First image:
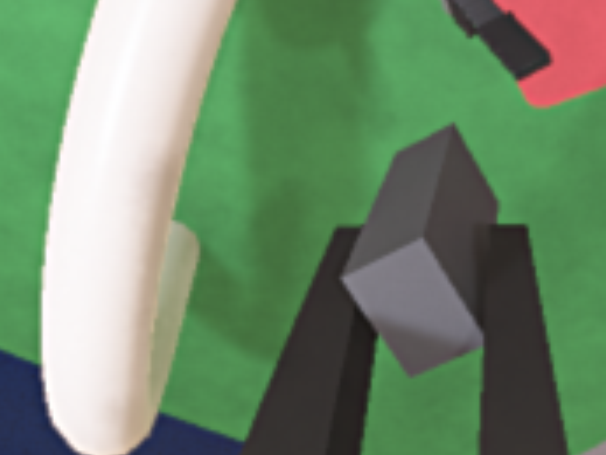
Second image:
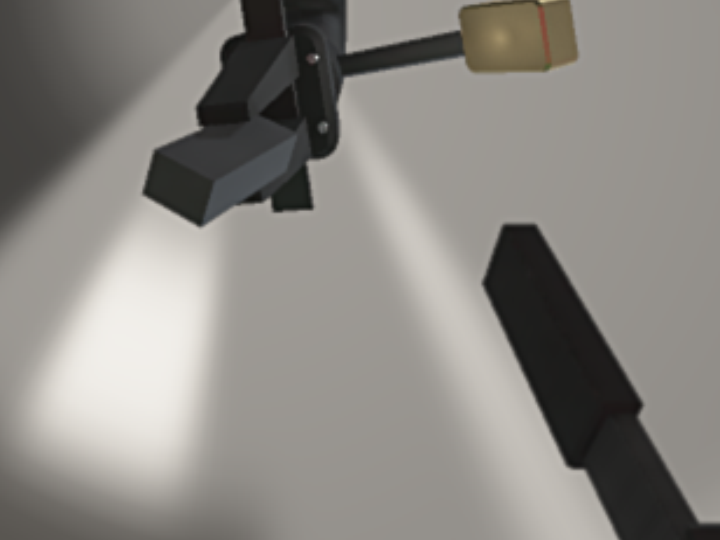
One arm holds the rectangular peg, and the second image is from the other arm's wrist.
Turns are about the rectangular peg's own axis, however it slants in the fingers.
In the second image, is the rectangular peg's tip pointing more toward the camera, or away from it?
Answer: toward

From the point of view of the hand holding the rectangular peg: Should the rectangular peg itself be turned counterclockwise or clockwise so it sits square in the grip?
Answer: clockwise

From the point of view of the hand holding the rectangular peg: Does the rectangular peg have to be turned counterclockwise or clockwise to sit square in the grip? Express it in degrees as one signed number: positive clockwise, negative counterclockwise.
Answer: 27

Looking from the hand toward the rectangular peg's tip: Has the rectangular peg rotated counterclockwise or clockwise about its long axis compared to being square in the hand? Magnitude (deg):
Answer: counterclockwise, 27°

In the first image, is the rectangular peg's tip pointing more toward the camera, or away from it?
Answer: away

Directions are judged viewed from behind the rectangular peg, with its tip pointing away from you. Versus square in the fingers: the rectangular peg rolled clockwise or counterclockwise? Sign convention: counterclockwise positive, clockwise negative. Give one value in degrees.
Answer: 27
